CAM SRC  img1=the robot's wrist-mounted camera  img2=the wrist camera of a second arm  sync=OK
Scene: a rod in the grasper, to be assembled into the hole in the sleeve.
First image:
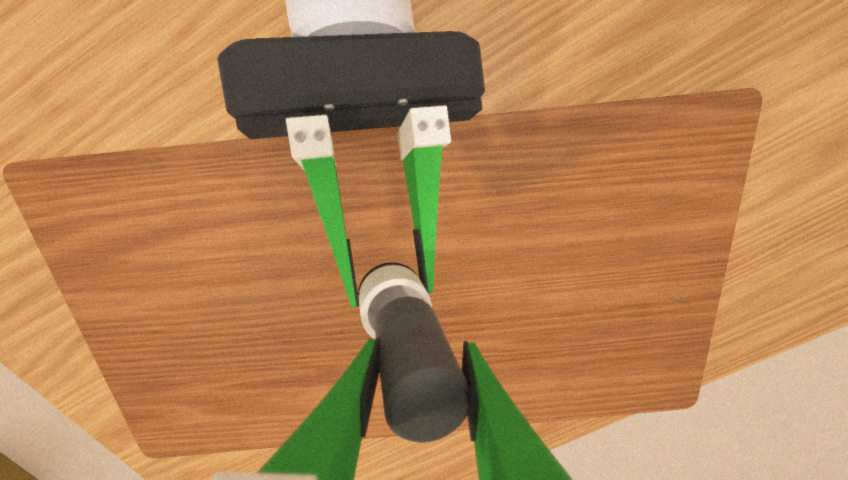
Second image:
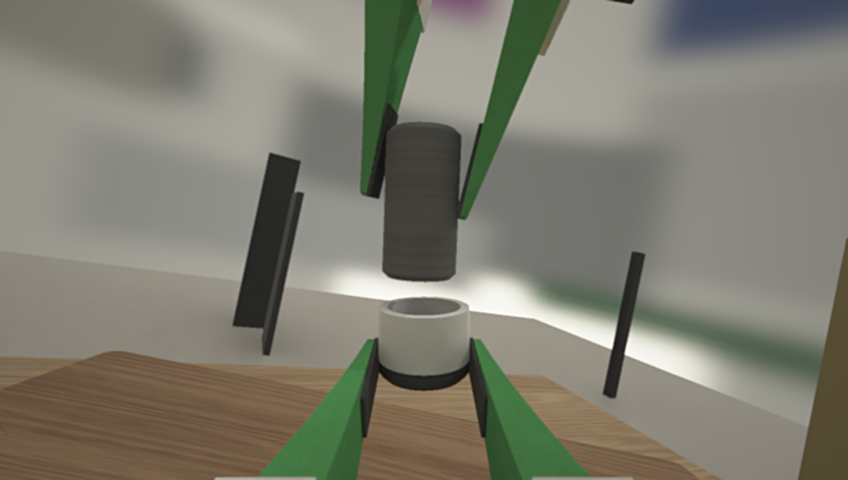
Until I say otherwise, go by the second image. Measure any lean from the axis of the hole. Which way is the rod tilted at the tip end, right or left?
Left
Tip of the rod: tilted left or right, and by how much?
Left by 2.2°
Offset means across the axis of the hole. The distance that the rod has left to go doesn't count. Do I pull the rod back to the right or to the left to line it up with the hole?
right
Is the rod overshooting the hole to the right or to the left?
left
